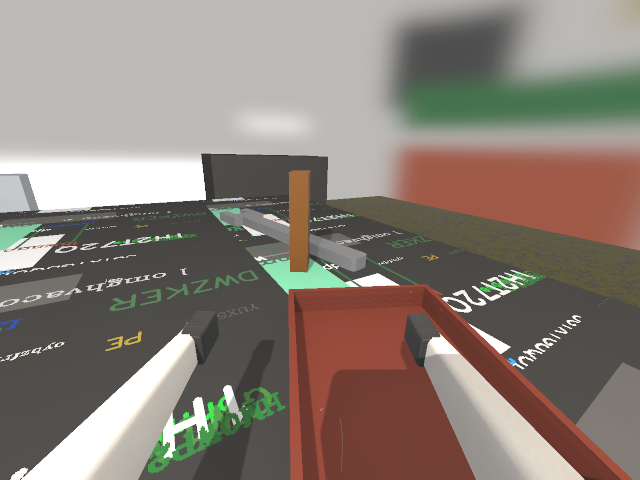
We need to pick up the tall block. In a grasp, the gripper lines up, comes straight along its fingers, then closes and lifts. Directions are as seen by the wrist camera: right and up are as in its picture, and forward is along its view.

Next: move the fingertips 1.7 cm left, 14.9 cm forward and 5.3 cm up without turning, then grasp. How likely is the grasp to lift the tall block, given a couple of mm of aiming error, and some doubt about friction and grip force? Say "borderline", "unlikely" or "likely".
borderline

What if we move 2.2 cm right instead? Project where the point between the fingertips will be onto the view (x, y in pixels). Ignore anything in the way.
(364, 324)

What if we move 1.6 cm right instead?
(350, 324)
